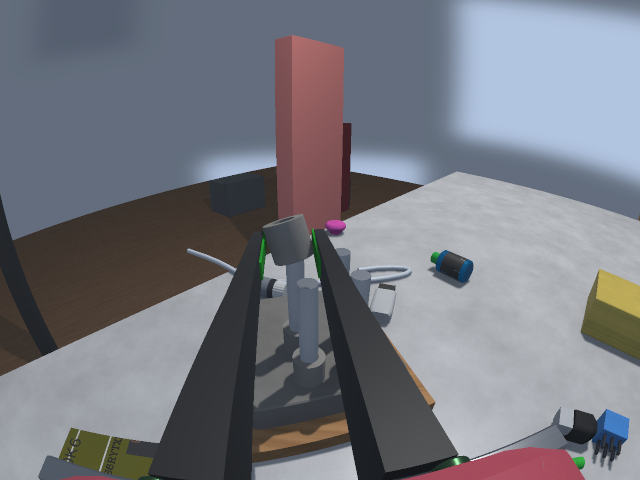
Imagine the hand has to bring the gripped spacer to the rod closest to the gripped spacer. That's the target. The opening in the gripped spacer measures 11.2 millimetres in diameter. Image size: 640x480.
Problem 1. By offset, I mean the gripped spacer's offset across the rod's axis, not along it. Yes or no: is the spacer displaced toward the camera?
Yes

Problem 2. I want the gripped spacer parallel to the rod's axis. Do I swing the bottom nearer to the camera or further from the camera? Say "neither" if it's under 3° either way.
Further

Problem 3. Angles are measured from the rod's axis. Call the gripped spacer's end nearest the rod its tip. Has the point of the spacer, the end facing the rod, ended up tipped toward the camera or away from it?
Toward the camera

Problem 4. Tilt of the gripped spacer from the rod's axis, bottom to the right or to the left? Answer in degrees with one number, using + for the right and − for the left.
+16

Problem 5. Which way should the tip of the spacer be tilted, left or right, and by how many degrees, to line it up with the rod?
Left, 16 degrees

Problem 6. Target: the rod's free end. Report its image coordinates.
(307, 283)

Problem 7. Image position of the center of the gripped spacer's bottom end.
(294, 258)

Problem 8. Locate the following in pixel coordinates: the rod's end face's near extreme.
(307, 289)

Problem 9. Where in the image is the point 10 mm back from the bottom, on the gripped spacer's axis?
(288, 237)

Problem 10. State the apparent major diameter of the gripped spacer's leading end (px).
42

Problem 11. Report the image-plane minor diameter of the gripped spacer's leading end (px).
10

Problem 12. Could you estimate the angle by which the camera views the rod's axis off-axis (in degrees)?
58

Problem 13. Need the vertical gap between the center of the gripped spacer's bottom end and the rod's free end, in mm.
15

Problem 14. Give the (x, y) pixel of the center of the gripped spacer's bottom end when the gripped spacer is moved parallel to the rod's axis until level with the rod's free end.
(295, 286)
